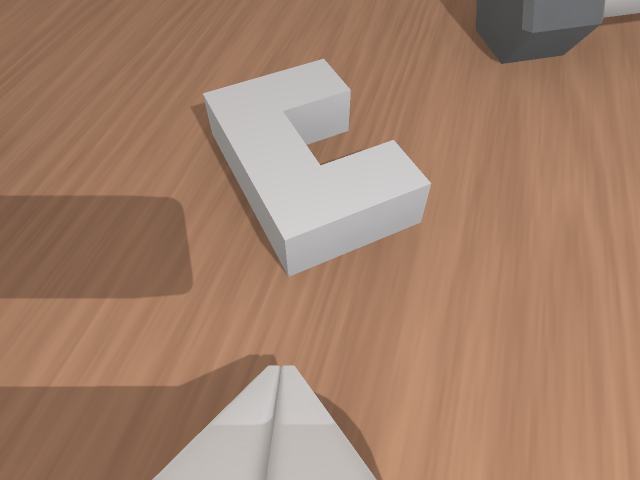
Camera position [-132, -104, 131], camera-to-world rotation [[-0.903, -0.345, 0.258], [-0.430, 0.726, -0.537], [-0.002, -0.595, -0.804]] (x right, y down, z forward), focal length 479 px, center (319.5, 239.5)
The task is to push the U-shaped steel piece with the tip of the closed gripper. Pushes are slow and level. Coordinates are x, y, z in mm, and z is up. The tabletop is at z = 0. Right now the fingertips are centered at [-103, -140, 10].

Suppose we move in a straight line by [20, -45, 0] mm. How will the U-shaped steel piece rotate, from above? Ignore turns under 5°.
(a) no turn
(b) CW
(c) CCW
a

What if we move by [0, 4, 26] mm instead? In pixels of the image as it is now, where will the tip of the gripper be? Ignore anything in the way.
[263, 351]

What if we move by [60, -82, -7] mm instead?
[246, 136]
